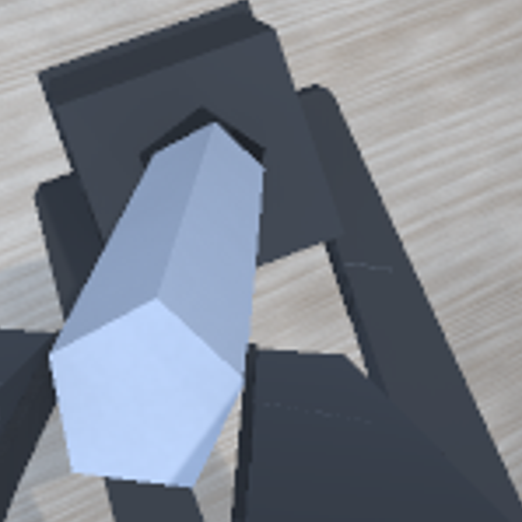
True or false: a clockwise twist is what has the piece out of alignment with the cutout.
True
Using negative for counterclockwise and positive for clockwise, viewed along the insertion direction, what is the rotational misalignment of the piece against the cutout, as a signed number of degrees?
+8°
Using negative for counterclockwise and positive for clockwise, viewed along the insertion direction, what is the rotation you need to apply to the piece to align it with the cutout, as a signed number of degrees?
-8°
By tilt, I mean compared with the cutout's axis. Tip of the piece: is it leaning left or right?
Right.
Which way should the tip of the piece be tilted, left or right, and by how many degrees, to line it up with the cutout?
Left, 10 degrees
